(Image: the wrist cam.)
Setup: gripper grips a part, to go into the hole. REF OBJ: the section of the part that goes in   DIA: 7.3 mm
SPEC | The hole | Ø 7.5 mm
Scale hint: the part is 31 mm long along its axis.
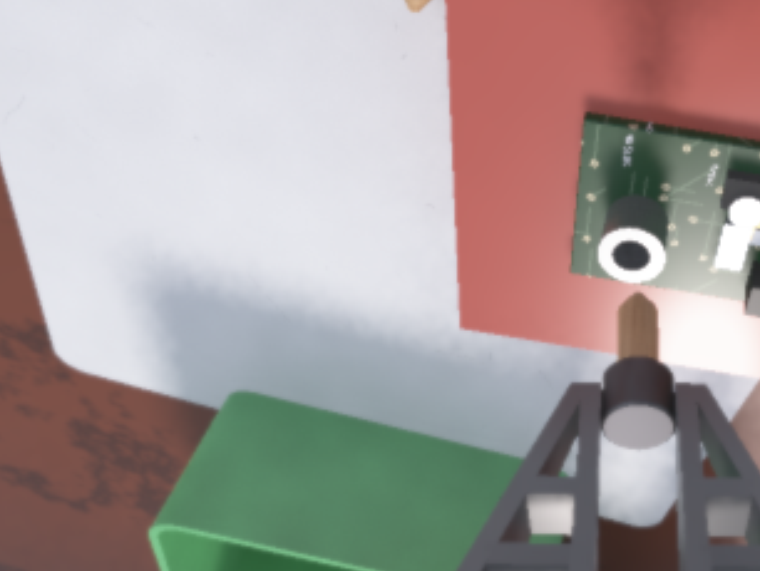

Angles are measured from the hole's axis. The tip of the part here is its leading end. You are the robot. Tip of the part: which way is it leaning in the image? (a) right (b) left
b

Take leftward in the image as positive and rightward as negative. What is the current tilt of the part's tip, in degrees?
6°

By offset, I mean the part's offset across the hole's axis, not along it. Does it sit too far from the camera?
Yes.

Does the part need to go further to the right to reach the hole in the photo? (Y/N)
N
